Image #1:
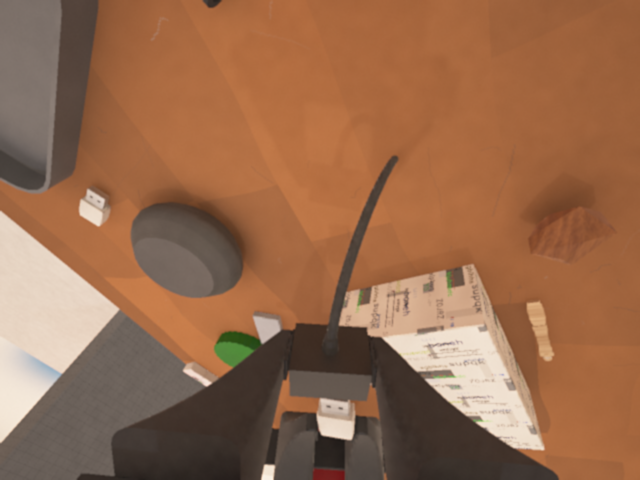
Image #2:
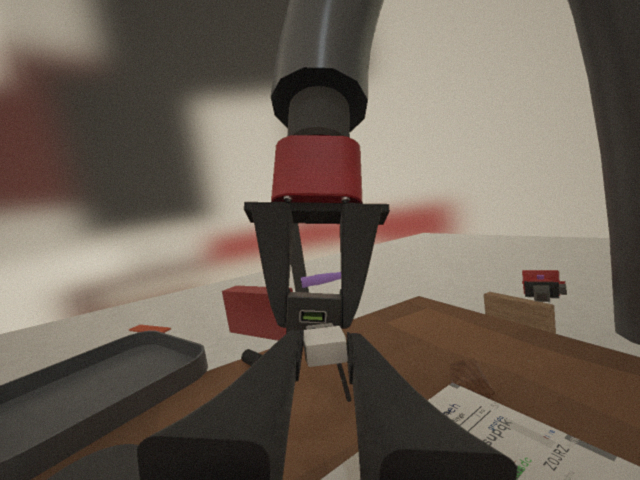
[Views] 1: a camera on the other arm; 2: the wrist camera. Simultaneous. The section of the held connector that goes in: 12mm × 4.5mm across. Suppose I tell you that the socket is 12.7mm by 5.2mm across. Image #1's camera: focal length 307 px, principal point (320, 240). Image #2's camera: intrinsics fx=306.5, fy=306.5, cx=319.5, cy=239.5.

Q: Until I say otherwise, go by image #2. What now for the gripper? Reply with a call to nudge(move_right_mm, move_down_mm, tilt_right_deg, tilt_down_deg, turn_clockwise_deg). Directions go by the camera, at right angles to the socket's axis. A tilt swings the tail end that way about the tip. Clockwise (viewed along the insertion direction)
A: nudge(-3.8, -1.9, -6, -2, 8)

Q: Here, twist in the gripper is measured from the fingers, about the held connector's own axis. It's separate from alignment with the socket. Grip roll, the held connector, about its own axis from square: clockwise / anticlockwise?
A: Anticlockwise
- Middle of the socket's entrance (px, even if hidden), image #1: (327, 374)
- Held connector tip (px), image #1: (334, 395)
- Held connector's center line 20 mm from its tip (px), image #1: (336, 418)
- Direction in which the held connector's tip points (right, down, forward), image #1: [-0.07, -0.82, -0.57]
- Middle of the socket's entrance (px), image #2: (312, 316)
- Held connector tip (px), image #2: (319, 329)
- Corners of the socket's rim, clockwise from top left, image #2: (300, 311), (325, 312), (325, 322), (300, 321)
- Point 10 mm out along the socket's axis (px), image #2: (312, 321)
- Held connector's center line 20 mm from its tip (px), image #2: (324, 344)
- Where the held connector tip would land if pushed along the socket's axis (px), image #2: (320, 320)
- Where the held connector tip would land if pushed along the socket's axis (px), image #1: (337, 371)

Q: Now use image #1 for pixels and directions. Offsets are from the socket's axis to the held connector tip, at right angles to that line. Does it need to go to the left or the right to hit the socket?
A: left

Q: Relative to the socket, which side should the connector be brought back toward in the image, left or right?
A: Left

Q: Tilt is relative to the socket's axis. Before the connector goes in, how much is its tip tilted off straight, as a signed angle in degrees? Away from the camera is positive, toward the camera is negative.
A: -2°

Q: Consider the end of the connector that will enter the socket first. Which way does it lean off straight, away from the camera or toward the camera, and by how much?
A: Toward the camera, 2°
